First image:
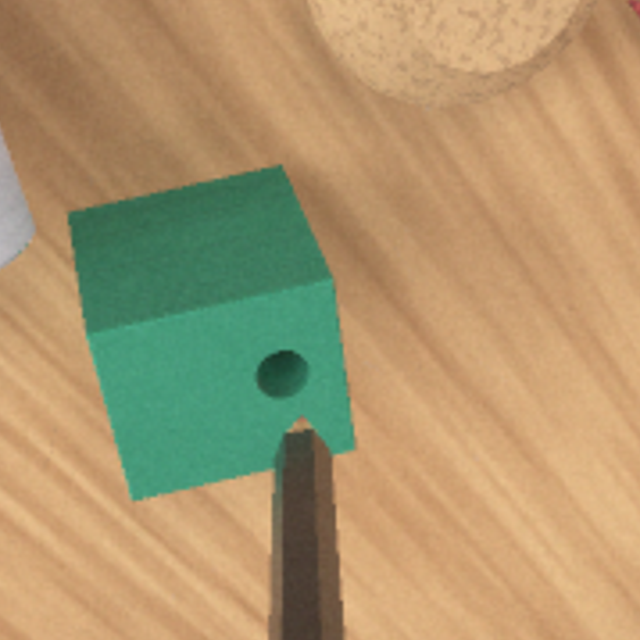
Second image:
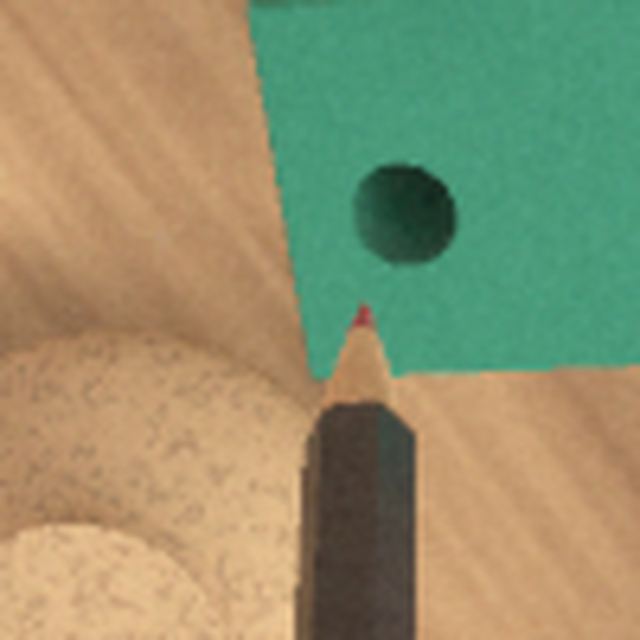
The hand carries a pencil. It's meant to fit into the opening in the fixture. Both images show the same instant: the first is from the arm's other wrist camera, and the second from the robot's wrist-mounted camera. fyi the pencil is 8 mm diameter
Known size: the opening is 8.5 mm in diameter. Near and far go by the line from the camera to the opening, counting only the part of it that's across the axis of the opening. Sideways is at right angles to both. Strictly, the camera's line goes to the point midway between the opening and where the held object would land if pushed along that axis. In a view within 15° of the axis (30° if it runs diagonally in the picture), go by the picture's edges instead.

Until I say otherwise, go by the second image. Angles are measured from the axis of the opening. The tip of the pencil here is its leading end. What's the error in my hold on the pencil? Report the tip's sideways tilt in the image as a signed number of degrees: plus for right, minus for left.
-15°
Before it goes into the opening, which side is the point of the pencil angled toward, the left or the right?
It's angled toward the left.
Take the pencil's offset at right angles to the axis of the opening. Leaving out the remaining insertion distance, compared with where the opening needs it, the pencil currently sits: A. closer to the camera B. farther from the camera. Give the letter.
B
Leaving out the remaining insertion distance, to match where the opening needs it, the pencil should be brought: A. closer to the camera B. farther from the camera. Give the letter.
A
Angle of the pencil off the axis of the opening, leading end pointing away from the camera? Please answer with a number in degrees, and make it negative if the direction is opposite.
-8
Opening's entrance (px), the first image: (282, 374)
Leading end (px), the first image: (301, 419)
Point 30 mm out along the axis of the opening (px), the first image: (321, 485)
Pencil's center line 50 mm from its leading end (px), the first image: (304, 563)
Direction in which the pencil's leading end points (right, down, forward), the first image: [0.01, -0.48, 0.88]
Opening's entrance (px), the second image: (404, 215)
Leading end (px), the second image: (363, 308)
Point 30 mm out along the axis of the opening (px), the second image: (319, 385)
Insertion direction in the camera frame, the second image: [0.18, -0.56, 0.81]
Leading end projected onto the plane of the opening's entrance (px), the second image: (402, 230)
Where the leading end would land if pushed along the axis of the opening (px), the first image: (283, 368)
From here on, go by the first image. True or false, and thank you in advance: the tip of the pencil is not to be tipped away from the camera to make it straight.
True
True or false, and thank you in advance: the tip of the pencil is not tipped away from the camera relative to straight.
False
